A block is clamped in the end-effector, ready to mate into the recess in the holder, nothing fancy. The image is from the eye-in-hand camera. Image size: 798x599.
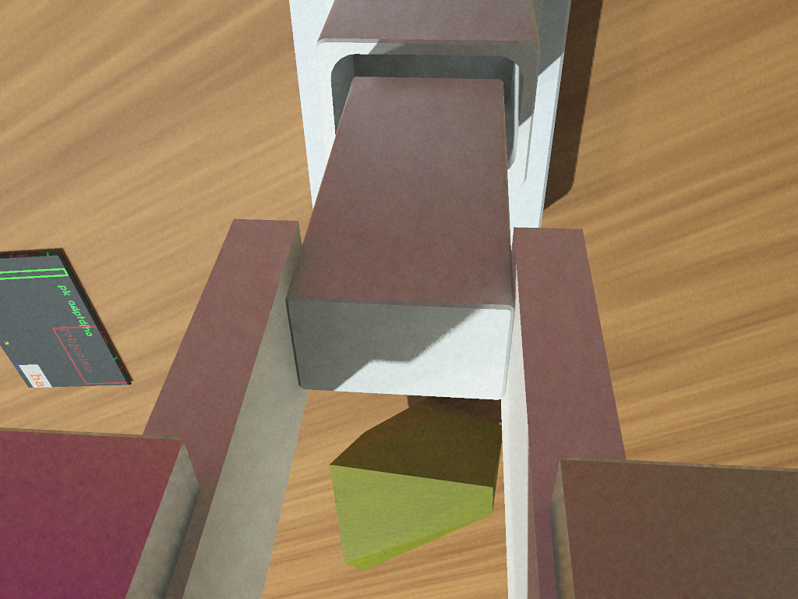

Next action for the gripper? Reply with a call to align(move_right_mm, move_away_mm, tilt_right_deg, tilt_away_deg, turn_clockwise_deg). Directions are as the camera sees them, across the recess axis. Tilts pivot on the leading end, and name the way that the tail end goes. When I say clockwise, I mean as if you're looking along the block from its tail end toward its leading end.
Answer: align(-0.2, 1.5, 0, 0, 0)
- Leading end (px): (427, 119)
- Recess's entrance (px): (425, 118)
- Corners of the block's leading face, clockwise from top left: (352, 75), (503, 78), (497, 159), (357, 156)
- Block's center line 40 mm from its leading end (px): (404, 304)
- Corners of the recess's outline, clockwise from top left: (328, 53), (525, 56), (513, 177), (338, 172)
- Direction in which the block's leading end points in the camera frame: [0.09, -0.66, 0.75]
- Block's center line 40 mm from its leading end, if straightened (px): (406, 304)
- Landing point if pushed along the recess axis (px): (428, 109)
